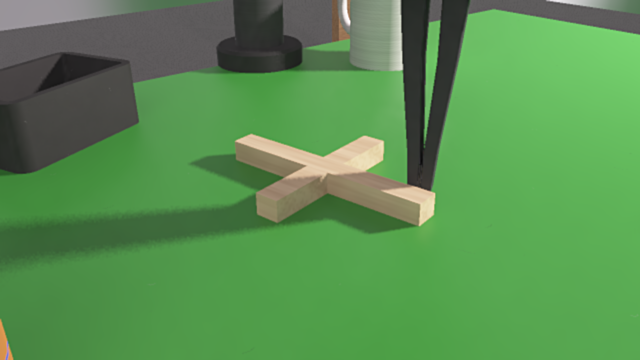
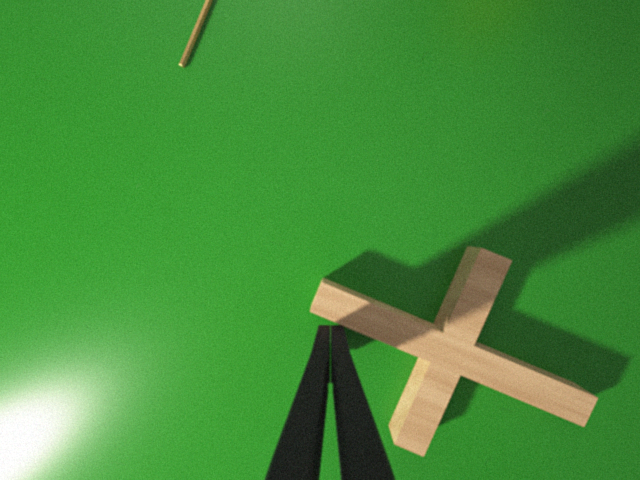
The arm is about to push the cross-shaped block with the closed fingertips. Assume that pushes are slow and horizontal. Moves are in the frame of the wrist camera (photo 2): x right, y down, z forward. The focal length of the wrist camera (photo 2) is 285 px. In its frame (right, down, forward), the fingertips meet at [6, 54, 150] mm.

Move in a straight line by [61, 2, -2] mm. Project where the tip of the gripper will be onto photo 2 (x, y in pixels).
[448, 348]

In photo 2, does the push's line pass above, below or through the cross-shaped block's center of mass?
Through it

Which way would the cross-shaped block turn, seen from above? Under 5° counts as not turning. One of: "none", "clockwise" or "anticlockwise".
none
